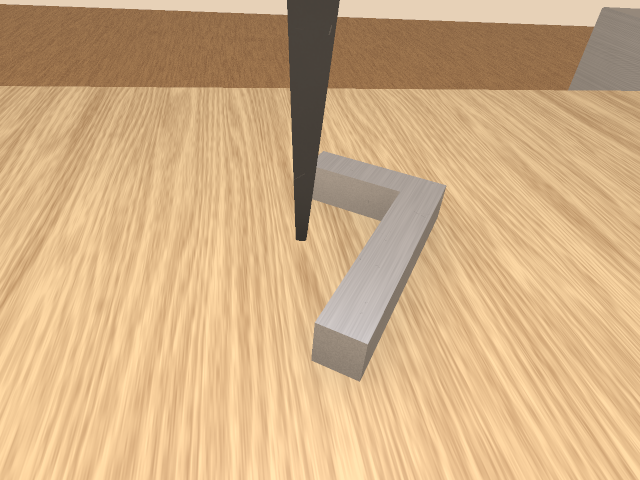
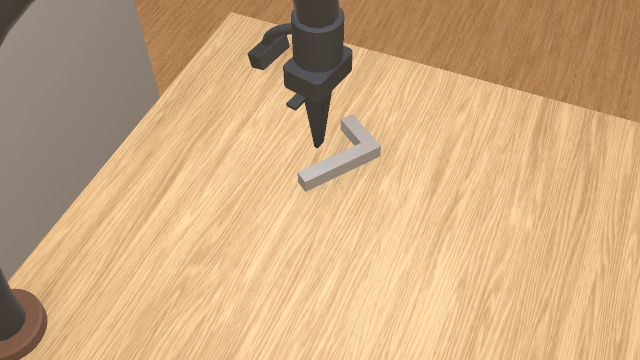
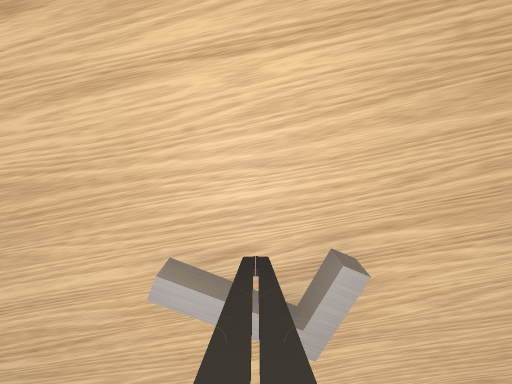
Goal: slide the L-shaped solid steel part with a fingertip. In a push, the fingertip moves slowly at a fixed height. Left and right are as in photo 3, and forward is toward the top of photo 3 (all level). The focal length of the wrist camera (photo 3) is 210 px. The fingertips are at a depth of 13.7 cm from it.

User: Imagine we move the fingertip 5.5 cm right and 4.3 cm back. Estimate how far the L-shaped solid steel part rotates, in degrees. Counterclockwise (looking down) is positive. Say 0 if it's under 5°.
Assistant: -16

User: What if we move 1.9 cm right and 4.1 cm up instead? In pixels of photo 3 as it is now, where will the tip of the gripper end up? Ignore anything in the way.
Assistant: [297, 308]

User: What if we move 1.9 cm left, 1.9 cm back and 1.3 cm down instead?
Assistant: [230, 271]

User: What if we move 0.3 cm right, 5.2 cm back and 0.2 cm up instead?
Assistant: [260, 326]

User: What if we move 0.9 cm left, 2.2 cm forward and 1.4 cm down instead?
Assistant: [242, 219]

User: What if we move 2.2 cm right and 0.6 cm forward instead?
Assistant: [289, 250]
